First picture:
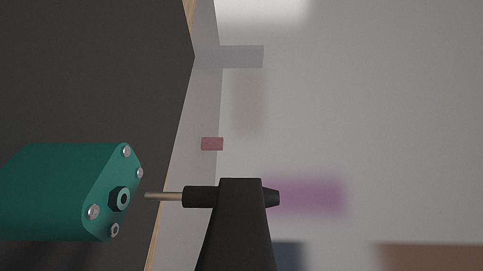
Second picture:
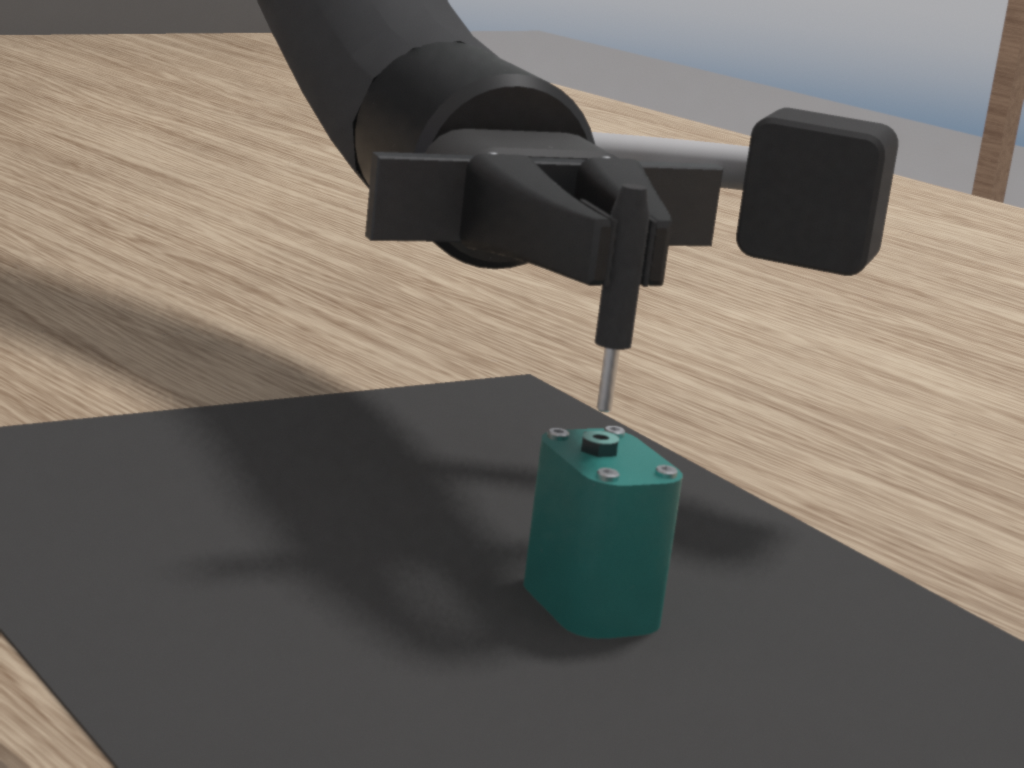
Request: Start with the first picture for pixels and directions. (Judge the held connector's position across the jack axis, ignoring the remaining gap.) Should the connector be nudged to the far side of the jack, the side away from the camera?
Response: No

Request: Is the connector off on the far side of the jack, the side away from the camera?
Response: Yes

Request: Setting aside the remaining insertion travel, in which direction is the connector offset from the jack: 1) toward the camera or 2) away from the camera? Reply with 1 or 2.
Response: 2

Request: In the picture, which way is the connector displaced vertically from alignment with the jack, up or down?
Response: Up
